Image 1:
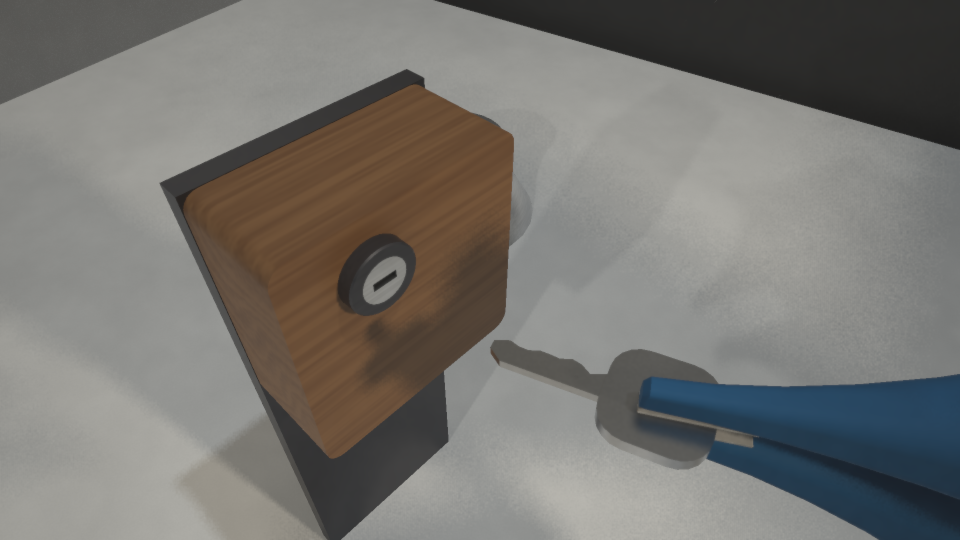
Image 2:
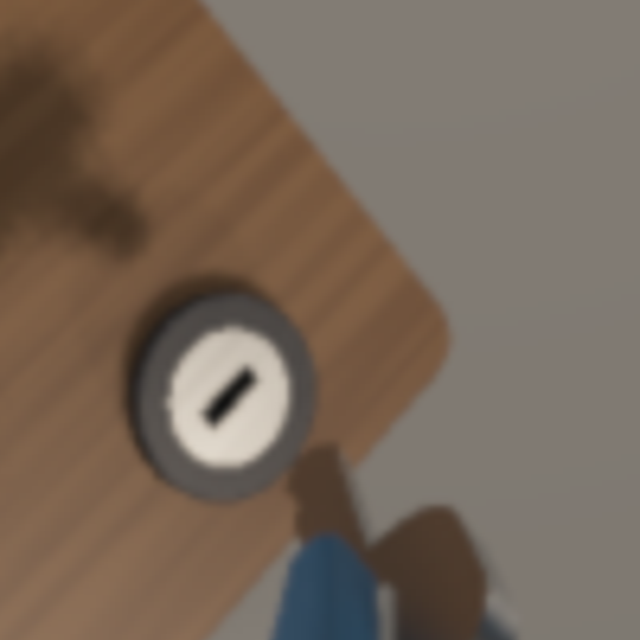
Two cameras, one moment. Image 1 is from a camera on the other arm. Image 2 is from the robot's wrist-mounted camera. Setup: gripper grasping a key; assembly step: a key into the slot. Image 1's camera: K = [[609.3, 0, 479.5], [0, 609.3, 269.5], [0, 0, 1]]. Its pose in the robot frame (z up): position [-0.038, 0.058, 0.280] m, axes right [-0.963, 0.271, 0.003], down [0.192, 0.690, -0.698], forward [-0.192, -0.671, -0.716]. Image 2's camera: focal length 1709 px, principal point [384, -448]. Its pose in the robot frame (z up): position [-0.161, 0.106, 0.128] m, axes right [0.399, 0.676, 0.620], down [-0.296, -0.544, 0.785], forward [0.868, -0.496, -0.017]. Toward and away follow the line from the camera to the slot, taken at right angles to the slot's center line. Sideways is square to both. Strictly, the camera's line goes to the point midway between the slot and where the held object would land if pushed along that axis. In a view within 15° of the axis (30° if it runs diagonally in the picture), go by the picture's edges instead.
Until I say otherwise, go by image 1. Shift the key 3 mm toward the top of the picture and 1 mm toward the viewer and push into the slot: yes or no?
No. That move goes the wrong way. Tilt the key's back end 17° toward the bottom of the picture and 8° toward the viewer, pivoting on its tip. Move the key 3 mm toward the bottom of the picture and 1 mm toward the viewer. Then push it straight in.
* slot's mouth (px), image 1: [385, 280]
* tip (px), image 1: [492, 346]
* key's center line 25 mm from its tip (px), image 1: [613, 389]
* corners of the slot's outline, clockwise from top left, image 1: [372, 284], [395, 269], [396, 276], [374, 292]
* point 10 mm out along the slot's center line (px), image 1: [415, 304]
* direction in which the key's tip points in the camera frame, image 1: [-0.91, -0.28, 0.32]
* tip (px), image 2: [309, 464]
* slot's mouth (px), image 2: [229, 396]
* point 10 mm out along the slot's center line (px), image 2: [261, 408]
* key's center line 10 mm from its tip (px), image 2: [324, 517]
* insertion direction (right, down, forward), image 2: [-0.38, 0.32, 0.87]
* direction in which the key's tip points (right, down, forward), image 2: [-0.16, 0.11, 0.98]
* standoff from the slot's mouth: 29 mm
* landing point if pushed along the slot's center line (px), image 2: [207, 421]
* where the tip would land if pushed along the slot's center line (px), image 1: [395, 273]
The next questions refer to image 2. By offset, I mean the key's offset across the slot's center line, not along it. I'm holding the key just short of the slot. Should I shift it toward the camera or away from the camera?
I should shift it away from the camera.
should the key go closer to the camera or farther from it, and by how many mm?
farther from the camera, 1 mm
